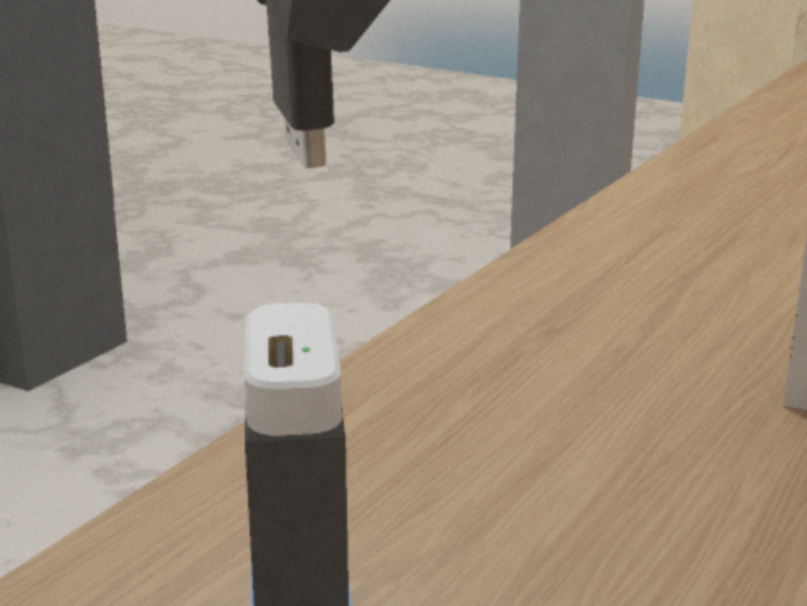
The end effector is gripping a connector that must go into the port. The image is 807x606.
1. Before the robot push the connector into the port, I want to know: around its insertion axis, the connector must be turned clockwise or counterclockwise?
Clockwise
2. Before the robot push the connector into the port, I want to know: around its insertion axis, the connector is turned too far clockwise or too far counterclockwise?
Too far counterclockwise
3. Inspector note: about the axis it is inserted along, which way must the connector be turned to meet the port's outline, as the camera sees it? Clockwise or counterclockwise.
clockwise
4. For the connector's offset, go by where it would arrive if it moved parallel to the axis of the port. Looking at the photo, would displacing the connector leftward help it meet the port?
Yes
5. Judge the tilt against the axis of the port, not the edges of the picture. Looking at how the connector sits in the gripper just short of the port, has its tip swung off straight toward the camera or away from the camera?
Its tip has swung 7° away from the camera.
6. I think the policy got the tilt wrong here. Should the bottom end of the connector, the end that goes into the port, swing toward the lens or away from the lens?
toward
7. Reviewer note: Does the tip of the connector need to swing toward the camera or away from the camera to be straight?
The tip needs to swing 7° toward the camera.
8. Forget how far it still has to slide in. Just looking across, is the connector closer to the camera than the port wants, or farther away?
farther away
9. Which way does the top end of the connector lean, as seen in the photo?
Left
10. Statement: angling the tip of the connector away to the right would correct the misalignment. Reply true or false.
false
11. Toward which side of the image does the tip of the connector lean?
Right
